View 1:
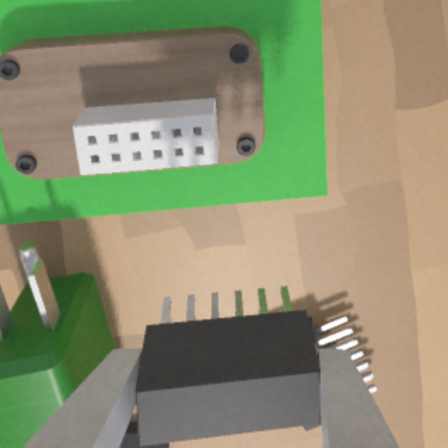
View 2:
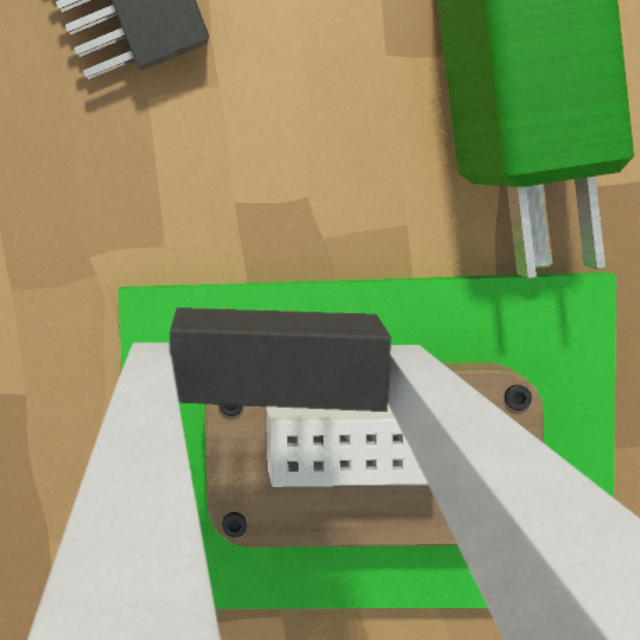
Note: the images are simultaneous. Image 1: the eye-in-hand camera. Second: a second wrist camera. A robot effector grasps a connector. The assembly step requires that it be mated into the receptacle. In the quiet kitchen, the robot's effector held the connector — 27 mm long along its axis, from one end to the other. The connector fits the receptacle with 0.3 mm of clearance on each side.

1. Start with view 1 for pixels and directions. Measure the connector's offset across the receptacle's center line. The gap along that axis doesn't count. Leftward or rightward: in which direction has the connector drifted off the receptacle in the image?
Rightward
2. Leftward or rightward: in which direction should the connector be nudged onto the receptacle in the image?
Leftward
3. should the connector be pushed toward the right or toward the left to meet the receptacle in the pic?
toward the left
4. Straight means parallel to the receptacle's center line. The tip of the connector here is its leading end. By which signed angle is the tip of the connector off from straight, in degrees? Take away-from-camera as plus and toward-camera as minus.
+4°
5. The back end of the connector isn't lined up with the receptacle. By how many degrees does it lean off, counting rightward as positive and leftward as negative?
+2°
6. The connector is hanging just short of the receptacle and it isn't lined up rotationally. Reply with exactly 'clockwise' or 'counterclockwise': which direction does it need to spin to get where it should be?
counterclockwise
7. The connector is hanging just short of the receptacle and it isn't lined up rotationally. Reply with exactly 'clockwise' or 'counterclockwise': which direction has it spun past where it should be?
clockwise
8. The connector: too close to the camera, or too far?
Too far
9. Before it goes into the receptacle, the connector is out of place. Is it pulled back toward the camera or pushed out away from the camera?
Pushed out
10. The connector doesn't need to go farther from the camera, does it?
No, it doesn't.
